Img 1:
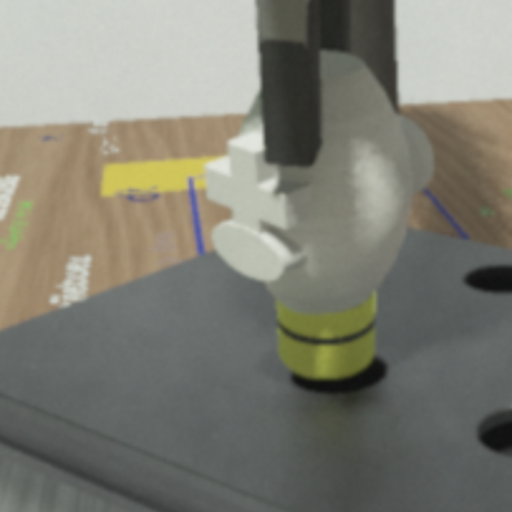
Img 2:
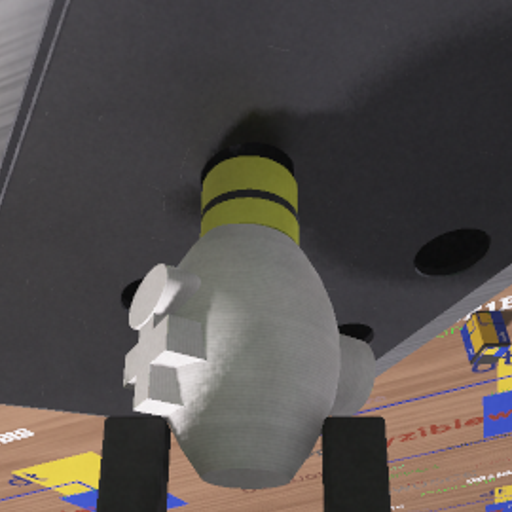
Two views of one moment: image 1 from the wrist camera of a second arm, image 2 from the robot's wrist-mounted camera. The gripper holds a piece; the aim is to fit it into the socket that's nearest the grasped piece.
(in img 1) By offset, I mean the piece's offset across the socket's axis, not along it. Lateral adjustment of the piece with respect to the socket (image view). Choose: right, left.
Right
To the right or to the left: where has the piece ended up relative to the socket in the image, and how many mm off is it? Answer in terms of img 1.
To the left, 2.2 mm
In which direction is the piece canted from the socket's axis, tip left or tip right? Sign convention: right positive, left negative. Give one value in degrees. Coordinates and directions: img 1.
-3
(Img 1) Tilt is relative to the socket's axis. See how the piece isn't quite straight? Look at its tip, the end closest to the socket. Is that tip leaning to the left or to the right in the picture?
Left
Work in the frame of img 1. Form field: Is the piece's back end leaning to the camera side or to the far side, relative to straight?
The back end leans 8° to the camera side.
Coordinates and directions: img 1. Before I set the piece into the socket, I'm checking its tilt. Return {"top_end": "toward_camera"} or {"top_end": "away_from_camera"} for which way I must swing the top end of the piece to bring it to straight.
{"top_end": "away_from_camera"}
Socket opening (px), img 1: (339, 371)
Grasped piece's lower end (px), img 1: (327, 353)
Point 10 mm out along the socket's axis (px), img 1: (336, 326)
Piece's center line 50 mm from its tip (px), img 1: (322, 118)
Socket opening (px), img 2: (248, 181)
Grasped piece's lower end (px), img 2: (250, 188)
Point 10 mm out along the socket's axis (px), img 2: (253, 218)
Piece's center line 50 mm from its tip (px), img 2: (247, 423)
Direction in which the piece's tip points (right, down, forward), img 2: [0.00, -0.94, 0.35]
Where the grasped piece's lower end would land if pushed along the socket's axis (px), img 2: (247, 172)
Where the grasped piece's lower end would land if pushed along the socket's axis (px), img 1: (328, 371)
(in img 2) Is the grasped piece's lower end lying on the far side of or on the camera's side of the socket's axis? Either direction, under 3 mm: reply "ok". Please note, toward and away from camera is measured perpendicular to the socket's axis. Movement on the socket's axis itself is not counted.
ok
